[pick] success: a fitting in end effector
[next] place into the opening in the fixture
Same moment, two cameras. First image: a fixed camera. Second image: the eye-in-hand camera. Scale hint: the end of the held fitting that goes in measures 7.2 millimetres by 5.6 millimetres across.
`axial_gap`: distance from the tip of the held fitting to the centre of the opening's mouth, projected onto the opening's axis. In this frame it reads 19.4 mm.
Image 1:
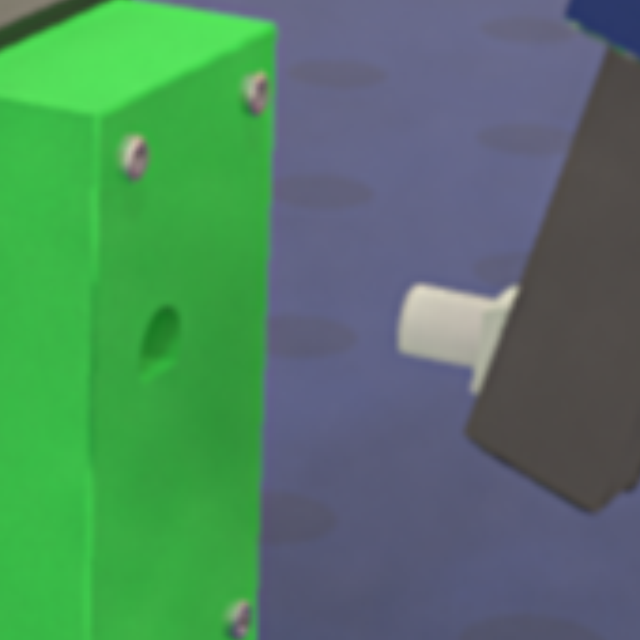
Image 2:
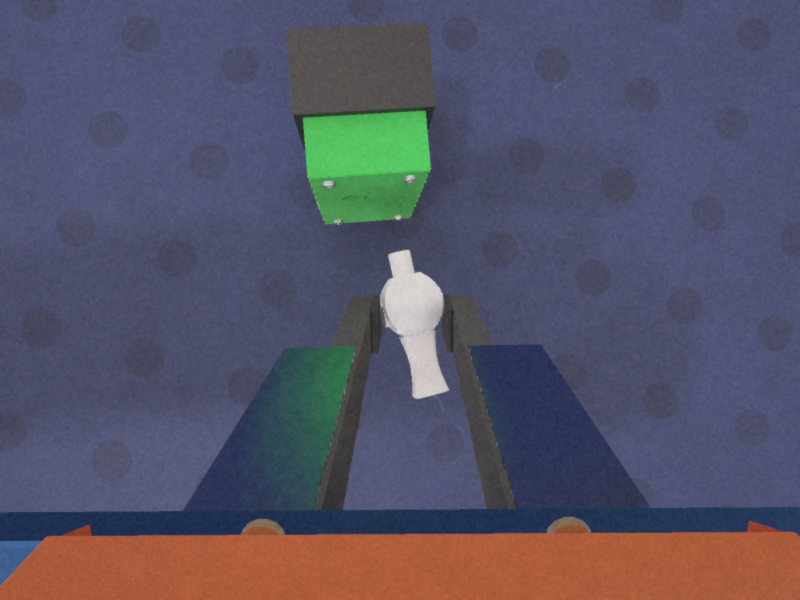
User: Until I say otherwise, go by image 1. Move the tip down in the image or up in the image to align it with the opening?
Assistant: down
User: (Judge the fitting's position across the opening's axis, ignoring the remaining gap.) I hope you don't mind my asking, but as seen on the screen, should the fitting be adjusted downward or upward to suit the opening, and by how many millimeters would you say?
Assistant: Downward, 7.1 mm
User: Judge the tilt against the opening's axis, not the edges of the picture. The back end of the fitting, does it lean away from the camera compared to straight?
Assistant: Yes
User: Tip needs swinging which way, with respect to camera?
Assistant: Away from the camera.
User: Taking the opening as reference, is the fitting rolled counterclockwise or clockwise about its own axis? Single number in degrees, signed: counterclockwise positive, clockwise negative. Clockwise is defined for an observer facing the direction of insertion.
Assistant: -6
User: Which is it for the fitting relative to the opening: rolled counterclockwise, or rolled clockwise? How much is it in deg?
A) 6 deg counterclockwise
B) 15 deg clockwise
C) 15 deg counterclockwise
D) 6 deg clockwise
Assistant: D
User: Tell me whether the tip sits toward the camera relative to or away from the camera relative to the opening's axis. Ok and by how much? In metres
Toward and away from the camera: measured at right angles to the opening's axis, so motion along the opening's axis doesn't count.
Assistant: 0.0108 m away
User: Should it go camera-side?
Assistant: Yes.
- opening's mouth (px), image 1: [160, 348]
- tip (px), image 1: [409, 323]
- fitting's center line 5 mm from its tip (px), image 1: [461, 333]
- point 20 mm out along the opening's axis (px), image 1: [354, 390]
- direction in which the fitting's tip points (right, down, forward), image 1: [-0.91, -0.17, 0.38]
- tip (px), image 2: [398, 252]
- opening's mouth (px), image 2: [355, 198]
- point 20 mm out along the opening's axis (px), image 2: [360, 258]
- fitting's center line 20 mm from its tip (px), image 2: [412, 312]
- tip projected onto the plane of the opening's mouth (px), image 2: [393, 193]
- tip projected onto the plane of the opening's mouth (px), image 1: [225, 284]
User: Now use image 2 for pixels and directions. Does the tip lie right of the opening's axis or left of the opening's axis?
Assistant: right
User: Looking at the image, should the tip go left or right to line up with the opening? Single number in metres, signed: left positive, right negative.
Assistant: 0.0128
